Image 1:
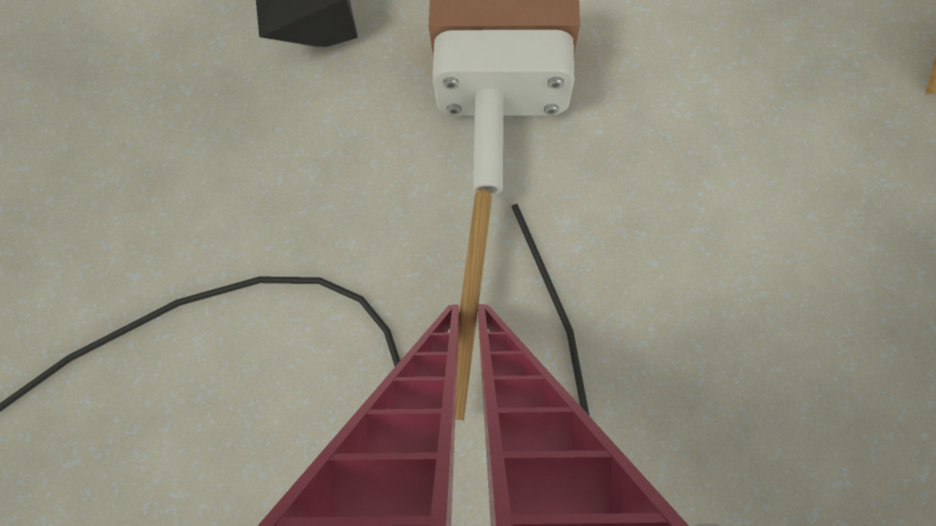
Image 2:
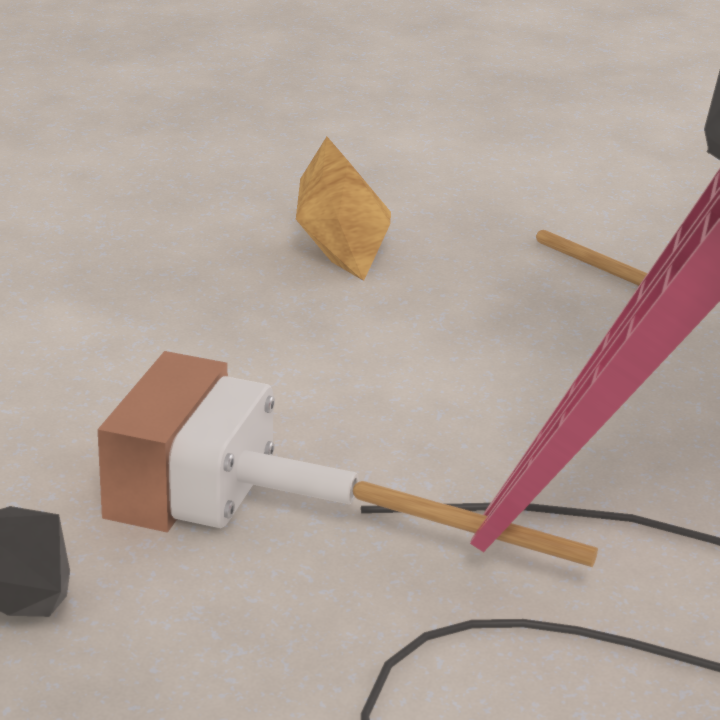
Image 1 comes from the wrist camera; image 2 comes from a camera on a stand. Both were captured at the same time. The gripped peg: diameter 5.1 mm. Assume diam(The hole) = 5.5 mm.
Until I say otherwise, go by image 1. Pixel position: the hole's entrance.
[487, 190]
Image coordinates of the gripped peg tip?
[484, 189]
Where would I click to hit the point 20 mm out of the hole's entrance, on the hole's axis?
[486, 255]
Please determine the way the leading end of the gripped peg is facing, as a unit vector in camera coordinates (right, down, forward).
[0.13, -0.96, 0.26]
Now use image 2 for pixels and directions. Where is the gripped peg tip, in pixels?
[353, 488]
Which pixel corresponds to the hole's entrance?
[353, 488]
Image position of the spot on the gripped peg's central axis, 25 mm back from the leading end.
[443, 514]
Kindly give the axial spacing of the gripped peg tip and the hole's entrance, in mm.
0.2
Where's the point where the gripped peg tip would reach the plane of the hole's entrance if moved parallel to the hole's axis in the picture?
[352, 488]
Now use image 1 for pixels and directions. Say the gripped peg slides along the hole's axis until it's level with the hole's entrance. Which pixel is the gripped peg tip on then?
[484, 189]
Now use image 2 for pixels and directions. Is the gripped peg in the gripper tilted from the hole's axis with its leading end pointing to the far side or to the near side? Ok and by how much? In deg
4° to the far side
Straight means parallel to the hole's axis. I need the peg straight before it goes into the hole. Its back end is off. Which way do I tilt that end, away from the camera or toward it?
Away from the camera.
